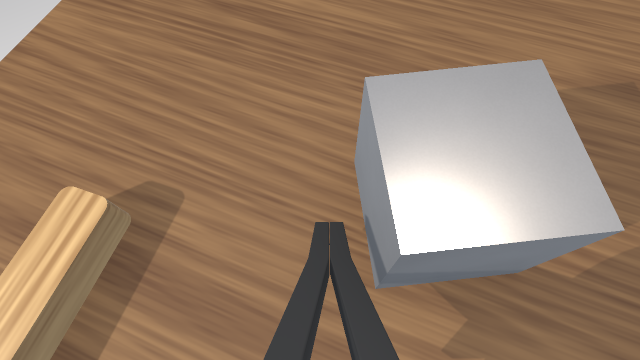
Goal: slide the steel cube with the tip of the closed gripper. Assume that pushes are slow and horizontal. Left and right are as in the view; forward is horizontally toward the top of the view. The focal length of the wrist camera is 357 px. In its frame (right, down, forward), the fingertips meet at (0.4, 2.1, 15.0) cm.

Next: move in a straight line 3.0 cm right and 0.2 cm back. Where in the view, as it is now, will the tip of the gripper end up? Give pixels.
(400, 235)

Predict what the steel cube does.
It slides, and turns counterclockwise by about 15° (seen from above).
